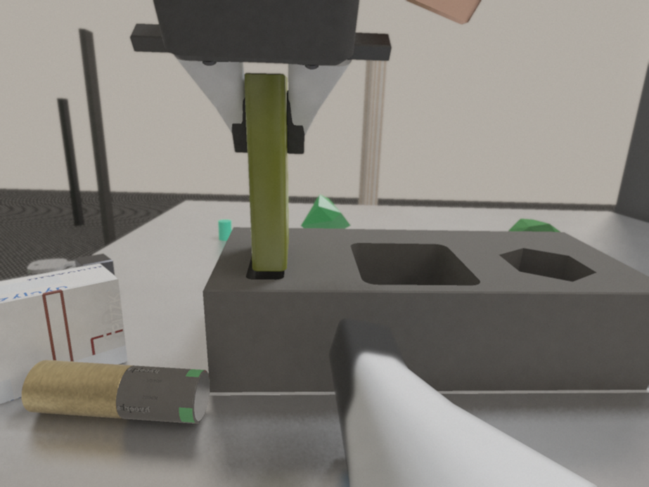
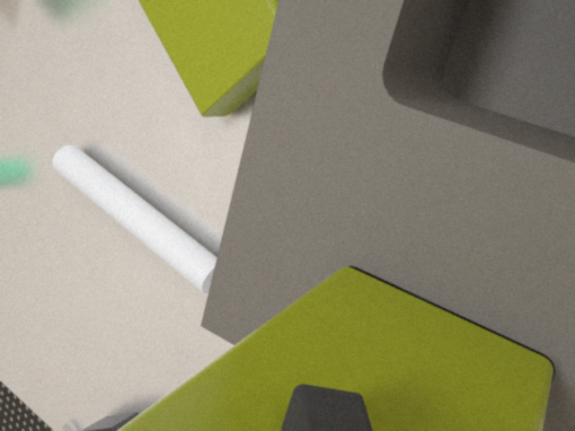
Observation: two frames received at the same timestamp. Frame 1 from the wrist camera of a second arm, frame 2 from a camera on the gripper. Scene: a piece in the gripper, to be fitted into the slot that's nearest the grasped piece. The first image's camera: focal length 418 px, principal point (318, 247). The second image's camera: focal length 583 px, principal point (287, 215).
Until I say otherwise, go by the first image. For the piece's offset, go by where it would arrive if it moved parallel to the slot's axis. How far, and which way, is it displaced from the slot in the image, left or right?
2 mm right
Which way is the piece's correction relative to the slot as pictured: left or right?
Left
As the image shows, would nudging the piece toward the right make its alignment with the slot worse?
Yes
